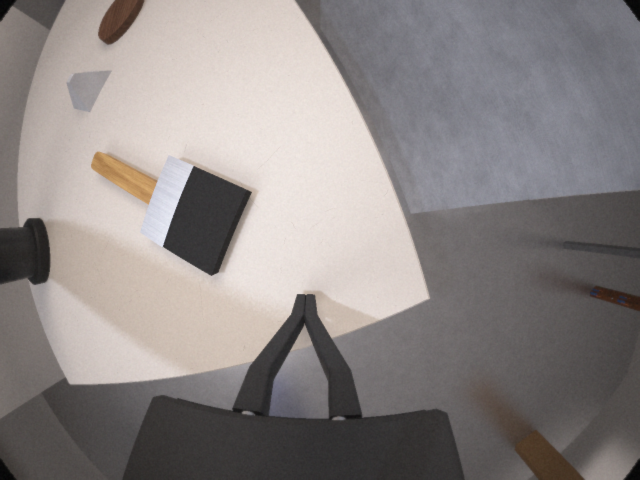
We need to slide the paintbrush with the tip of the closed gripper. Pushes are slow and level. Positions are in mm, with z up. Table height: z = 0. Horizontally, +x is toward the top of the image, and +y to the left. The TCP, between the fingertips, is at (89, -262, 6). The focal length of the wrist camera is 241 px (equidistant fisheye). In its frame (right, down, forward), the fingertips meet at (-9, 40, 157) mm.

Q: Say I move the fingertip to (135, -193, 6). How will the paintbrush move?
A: It slides along with almost no turn.
